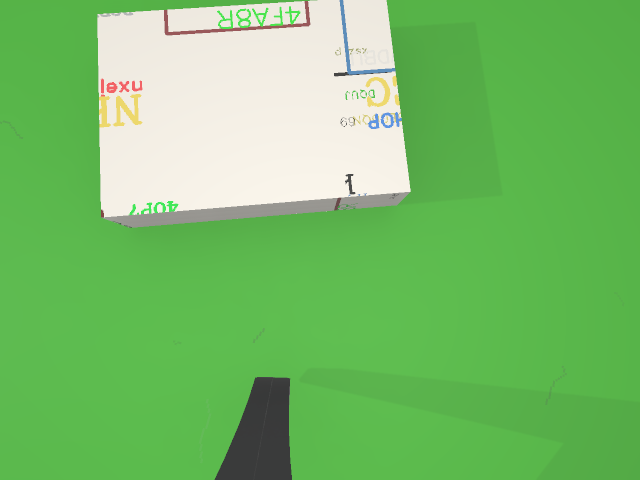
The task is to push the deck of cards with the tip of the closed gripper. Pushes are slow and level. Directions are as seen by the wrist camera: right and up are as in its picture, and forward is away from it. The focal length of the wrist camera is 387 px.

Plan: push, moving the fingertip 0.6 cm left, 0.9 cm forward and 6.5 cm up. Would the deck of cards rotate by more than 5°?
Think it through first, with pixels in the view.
The push goes from [273, 382] to [258, 174].
In the view, it goes mostly up.
The center of mass is at [254, 114].
The push's line passes through the center of mass.
Pushing up, through the center of mass, slides it with almost no turn.
Answer: No.
